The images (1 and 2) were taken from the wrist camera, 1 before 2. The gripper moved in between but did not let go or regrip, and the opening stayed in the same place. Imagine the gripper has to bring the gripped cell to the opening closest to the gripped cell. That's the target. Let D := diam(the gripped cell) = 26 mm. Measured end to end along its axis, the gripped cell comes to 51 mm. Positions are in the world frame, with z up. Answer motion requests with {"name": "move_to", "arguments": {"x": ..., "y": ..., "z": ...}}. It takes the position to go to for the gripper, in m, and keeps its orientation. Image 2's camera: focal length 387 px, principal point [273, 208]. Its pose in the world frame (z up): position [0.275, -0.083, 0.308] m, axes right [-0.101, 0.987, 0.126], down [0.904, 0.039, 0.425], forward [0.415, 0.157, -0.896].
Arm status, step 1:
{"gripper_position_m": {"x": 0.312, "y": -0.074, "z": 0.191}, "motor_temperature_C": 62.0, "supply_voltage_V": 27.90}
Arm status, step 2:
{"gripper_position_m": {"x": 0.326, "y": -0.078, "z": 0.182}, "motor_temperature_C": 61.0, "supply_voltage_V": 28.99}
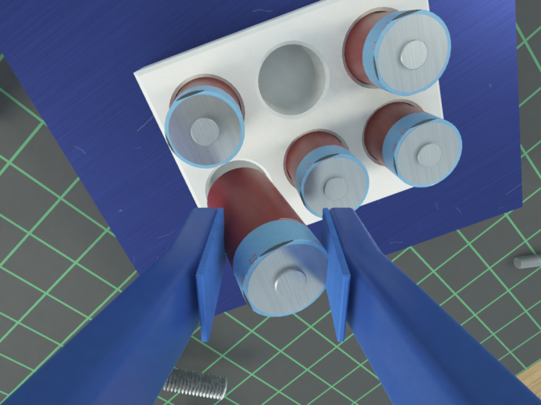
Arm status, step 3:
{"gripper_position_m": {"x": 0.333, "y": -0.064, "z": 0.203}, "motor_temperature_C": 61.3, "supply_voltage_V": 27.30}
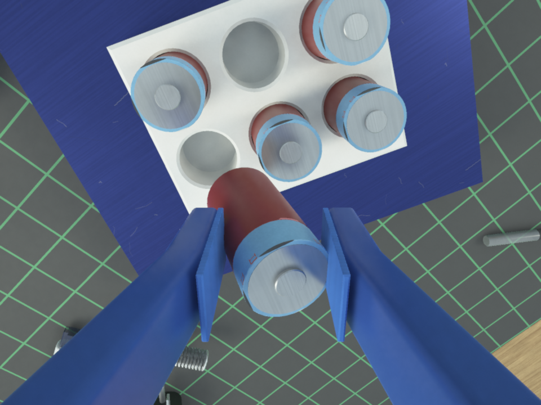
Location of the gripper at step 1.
{"x": 0.312, "y": -0.074, "z": 0.191}
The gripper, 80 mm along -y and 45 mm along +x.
{"name": "move_to", "arguments": {"x": 0.378, "y": -0.144, "z": 0.203}}
